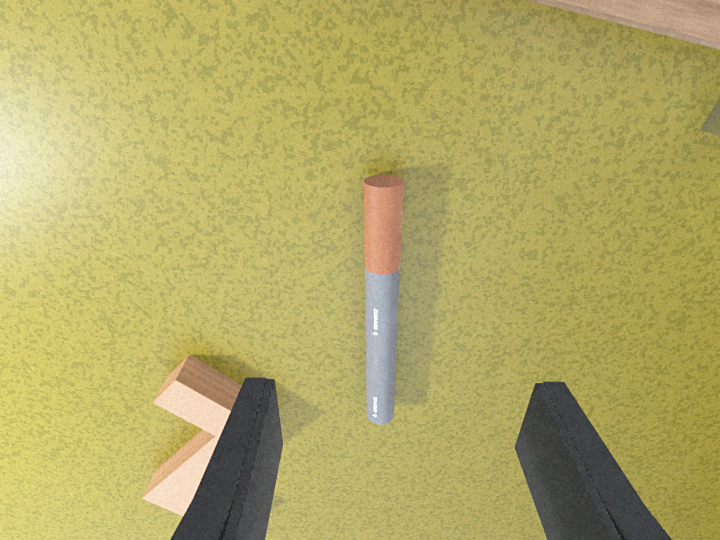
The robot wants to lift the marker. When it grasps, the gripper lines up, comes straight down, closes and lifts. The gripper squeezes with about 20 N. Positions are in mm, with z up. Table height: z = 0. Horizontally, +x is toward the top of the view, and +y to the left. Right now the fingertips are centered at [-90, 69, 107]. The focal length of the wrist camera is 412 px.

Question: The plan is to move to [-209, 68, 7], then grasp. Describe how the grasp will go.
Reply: It's held firmly, and lifts cleanly.

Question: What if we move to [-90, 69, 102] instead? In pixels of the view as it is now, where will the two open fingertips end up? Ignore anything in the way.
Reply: [283, 396] and [516, 399]

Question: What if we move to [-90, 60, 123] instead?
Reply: [307, 478] and [593, 482]

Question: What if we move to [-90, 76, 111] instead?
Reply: [245, 427] and [498, 431]

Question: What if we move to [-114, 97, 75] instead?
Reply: [219, 382] and [389, 385]
